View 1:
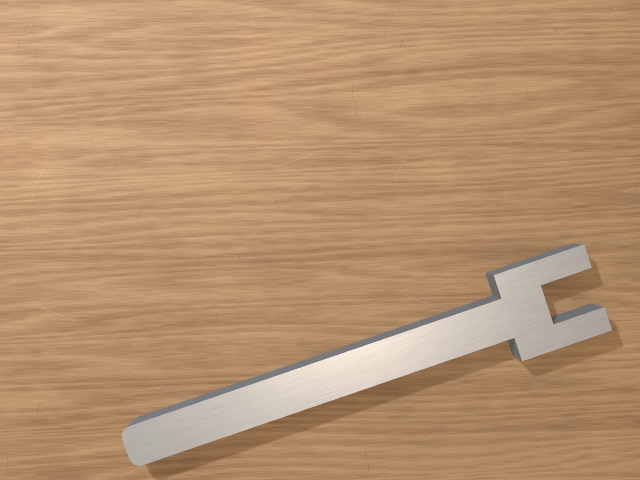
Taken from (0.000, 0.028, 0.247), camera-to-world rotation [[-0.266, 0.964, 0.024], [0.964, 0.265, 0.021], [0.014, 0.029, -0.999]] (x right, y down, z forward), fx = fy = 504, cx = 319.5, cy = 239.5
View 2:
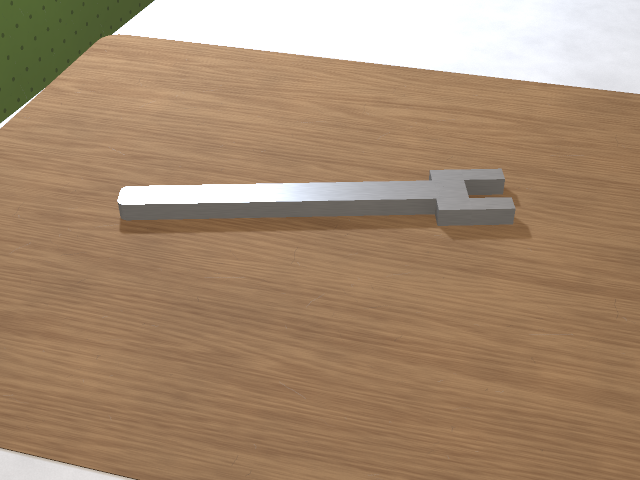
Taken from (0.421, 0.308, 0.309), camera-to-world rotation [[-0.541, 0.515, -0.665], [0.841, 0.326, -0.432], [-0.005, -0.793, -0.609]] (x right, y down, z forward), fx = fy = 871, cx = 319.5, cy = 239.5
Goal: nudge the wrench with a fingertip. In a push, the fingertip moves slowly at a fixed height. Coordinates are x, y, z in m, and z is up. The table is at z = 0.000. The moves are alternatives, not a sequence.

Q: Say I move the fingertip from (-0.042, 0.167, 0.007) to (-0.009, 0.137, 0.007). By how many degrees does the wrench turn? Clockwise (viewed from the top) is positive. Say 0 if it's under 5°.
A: 0

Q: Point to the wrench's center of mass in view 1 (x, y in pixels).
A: (382, 357)

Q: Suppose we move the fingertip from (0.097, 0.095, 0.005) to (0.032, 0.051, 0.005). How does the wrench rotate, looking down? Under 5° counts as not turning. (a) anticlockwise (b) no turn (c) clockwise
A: c

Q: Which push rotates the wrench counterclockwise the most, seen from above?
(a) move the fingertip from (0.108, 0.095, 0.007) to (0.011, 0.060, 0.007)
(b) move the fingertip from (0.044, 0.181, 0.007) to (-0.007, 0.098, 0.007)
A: (b)

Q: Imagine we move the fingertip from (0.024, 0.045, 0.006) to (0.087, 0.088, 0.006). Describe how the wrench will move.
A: It slides, and turns counterclockwise by about 25° (seen from above).

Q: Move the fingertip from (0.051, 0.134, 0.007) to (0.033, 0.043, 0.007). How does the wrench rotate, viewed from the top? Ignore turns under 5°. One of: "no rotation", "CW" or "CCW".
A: CCW

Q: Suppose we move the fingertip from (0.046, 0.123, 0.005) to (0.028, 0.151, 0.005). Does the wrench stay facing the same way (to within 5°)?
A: Yes

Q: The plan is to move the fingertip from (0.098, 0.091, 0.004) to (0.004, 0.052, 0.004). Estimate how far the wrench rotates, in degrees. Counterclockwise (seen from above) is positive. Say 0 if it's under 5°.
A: -28

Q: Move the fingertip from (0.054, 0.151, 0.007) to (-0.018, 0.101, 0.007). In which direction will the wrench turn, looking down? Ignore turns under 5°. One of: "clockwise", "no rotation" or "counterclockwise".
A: counterclockwise

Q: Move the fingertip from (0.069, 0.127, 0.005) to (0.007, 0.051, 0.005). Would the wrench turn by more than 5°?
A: Yes
